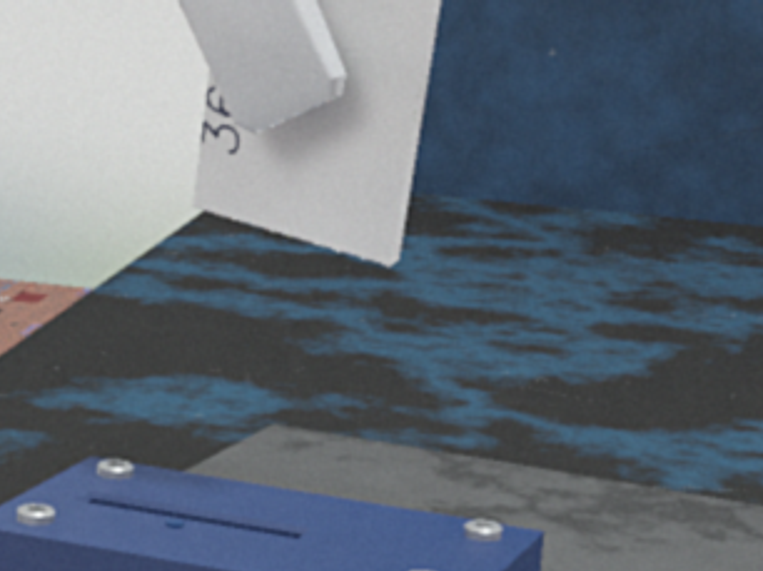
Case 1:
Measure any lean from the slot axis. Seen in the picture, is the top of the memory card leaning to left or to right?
right

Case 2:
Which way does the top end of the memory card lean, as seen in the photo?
Right

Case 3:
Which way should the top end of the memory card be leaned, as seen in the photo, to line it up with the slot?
Left

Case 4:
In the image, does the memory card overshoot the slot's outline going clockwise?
Yes.

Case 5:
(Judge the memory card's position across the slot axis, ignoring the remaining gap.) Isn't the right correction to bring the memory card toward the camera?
Yes

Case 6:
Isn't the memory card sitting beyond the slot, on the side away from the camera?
Yes

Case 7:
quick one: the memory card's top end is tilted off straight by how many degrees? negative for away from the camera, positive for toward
+12°

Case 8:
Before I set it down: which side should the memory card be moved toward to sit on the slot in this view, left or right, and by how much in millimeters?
Left, 9.2 millimeters

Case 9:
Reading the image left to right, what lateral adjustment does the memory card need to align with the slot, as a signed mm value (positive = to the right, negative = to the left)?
-9.2 mm

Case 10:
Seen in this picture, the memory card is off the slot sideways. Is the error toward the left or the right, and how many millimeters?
Toward the right, 9.2 mm
